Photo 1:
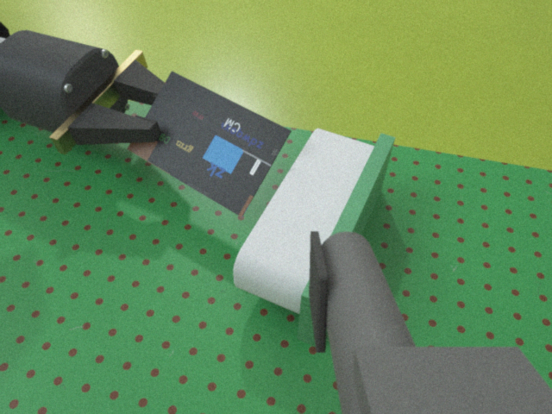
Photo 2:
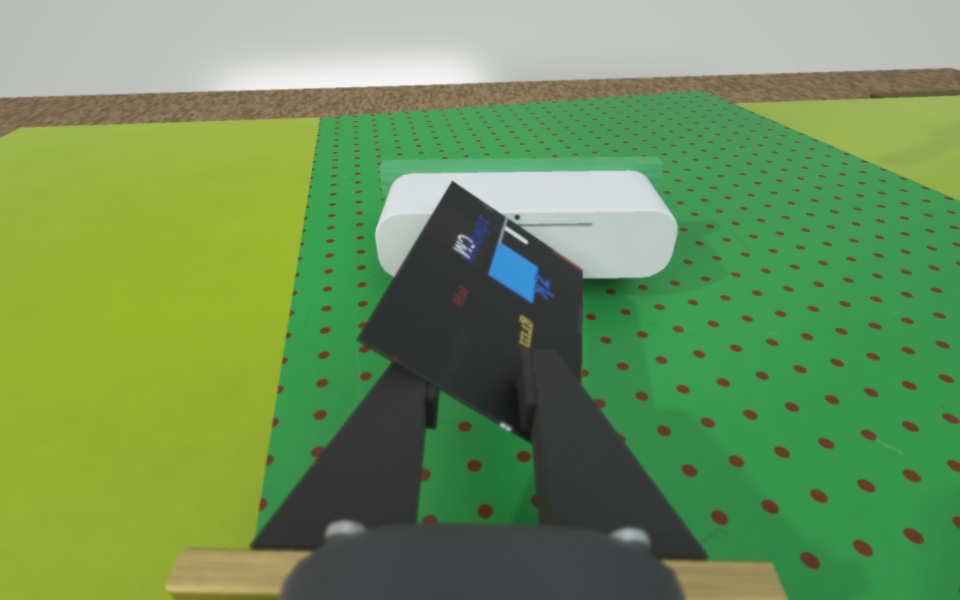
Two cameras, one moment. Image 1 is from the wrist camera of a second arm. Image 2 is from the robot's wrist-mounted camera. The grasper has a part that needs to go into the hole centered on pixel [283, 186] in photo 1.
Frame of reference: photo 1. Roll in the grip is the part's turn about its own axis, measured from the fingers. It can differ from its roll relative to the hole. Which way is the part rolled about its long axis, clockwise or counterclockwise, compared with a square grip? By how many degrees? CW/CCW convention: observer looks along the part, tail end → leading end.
30° clockwise
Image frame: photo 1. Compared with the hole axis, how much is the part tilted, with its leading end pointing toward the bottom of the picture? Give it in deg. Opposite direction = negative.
+9
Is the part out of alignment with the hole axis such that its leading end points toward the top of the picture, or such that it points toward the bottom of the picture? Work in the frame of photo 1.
Down
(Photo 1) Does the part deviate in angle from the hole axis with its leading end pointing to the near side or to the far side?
Near side
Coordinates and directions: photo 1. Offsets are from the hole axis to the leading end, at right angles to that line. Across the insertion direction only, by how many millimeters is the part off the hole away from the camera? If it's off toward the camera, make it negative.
-4 mm
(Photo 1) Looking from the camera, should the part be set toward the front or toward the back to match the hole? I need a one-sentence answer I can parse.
It should be set toward the back.
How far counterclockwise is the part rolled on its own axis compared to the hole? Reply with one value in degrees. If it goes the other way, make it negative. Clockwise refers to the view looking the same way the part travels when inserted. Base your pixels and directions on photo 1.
-33
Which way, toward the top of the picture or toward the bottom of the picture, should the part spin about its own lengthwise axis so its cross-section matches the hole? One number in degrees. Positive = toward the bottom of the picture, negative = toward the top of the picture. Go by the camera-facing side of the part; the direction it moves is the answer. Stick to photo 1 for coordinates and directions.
-33
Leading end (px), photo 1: (266, 174)
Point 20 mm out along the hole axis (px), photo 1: (250, 174)
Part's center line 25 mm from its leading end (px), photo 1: (230, 154)
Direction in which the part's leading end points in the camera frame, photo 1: [0.82, 0.47, -0.33]
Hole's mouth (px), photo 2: (516, 225)
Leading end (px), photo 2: (518, 226)
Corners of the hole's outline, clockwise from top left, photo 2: (444, 224), (590, 223), (589, 226), (444, 228)
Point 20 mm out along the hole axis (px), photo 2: (520, 253)
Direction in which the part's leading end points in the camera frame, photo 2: [0.17, -0.54, 0.82]
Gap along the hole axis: 10 mm
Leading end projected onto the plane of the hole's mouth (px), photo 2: (517, 213)
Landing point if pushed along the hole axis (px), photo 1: (283, 180)
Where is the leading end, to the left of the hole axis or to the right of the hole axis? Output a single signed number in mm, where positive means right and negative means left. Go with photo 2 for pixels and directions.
+1
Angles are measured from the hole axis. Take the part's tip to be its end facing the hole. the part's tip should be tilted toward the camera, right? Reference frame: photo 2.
yes
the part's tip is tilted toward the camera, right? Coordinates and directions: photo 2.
no
